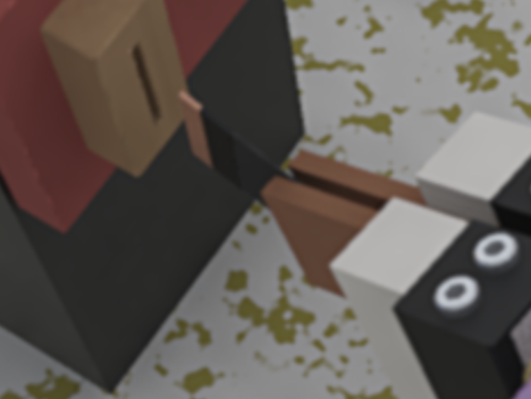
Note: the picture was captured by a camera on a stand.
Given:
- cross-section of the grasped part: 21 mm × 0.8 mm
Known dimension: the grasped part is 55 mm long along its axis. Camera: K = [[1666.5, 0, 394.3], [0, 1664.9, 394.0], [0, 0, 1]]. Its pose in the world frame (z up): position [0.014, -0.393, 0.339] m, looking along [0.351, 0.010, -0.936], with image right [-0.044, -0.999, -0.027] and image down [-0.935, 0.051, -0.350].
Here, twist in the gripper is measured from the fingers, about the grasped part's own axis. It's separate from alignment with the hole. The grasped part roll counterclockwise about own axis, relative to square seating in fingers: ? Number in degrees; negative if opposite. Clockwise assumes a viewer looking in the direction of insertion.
+8
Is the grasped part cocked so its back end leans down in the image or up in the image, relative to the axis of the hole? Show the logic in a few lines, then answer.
Leading end at (187, 123)
10 mm back along its center line: (237, 160)
If it were straight, that would be at (240, 153)
The difference has a component of 8.4 px down in the image
At about 6.51 px/mm, that's 8.4 / 6.51 = 1.3 mm
Its back end leans asin(1.3 / 10) = 7° that way, so its leading end points up in the image
Final answer: Down
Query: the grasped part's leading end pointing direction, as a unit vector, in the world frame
[0.66, 0.75, 0.08]
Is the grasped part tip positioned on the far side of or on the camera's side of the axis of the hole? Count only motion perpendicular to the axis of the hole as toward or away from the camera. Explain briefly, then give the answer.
Leading end at (187, 123), hole at (148, 85)
Gap along the axis ≈ 6.4 mm
Pushed straight in, it lands at (154, 104)
Its miss has a component of 14.5 px away from the camera
Scale that way ≈ 2.74 px/mm
Offset = 14.5 / 2.74 = 5.3 mm
Final answer: Far side
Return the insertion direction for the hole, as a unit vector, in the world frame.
[0.58, 0.82, 0.00]
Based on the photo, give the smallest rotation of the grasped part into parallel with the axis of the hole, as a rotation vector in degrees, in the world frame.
[-4, 3, 6]
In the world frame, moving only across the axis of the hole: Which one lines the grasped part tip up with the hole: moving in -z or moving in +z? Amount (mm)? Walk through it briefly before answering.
Move down in the image ≈ -2.0 mm, along [-0.76, 0.54, -0.37]
Move away from the camera ≈ -5.3 mm, along [0.30, -0.21, -0.93]
z: -2.0 × -0.37 + -5.3 × -0.93 = 5.7 mm
Final answer: +z, 5.7 mm
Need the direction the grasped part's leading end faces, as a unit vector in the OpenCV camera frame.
[-0.78, -0.61, 0.16]
